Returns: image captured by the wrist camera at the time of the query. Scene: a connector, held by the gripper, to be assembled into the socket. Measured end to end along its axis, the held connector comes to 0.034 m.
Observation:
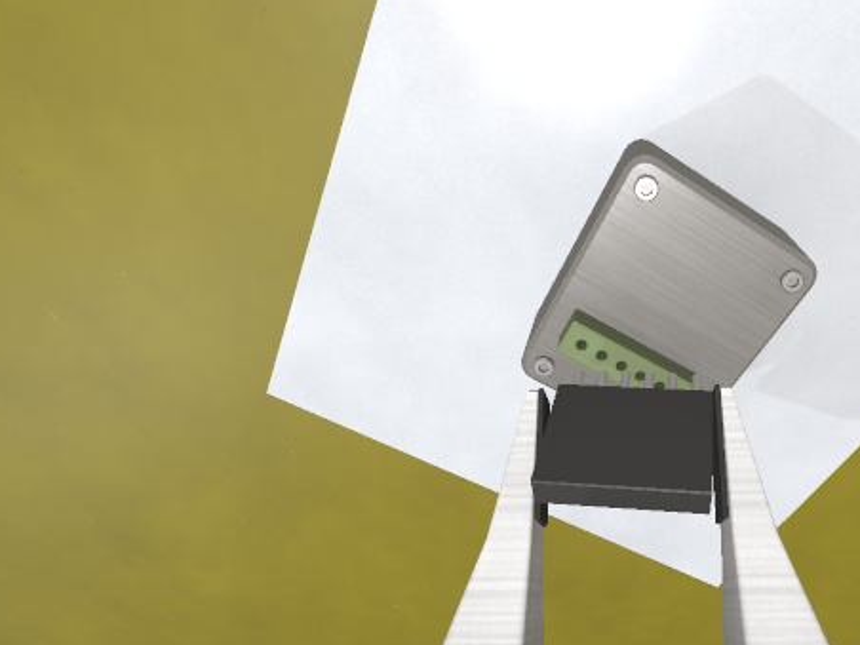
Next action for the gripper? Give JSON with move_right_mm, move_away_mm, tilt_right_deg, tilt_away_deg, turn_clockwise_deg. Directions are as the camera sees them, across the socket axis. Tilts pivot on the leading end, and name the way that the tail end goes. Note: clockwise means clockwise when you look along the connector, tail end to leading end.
{"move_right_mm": -1.5, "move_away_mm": 1.5, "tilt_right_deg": 7, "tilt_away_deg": -11, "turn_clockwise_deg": 32}
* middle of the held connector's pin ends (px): [637, 374]
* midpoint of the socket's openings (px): [631, 371]
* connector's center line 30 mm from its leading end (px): [622, 479]
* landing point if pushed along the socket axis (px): [637, 365]
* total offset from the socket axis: 2.1 mm
